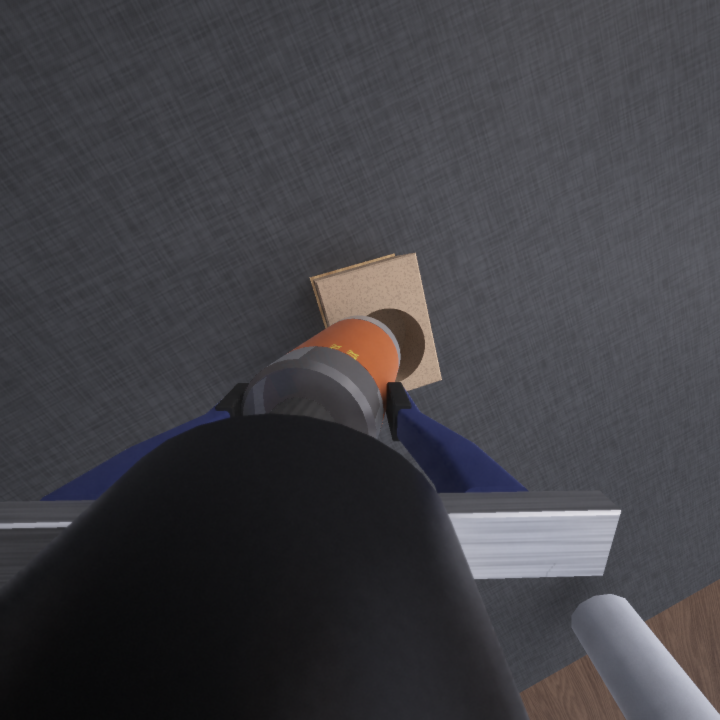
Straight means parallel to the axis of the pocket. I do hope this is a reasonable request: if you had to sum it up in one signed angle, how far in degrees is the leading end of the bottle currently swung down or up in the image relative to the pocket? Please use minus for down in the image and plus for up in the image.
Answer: +2°
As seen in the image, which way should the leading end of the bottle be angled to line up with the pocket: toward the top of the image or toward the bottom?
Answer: bottom
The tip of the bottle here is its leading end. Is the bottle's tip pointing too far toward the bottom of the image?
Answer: No
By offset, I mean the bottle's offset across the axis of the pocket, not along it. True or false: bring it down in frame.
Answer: False
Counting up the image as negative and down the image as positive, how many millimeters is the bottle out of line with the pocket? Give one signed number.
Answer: +1 mm
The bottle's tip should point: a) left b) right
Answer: a
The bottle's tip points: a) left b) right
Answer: b
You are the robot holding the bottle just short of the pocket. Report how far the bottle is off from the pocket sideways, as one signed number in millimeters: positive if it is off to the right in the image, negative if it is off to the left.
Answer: -18 mm
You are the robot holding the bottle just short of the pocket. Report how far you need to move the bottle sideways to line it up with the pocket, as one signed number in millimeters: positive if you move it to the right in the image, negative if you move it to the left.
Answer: +18 mm
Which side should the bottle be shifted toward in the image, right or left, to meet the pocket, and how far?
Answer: Right, 18 mm
